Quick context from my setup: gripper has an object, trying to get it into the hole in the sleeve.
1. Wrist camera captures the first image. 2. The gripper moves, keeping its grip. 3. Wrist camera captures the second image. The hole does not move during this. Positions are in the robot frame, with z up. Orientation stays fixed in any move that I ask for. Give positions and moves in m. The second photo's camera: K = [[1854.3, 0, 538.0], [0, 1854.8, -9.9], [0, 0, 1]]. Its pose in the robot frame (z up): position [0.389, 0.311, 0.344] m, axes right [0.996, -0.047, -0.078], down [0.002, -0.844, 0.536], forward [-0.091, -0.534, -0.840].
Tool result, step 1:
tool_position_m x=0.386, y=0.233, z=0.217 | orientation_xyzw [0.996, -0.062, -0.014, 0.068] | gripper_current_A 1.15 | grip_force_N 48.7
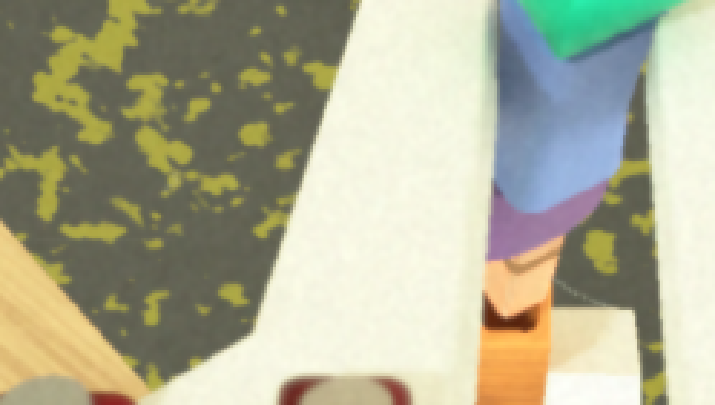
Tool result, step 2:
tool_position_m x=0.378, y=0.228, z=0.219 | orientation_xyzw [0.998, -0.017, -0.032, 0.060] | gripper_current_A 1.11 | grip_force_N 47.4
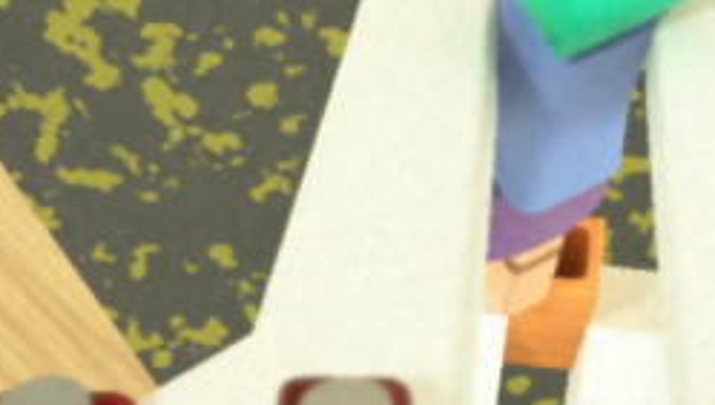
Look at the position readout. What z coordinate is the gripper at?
0.219
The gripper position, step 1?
x=0.386, y=0.233, z=0.217
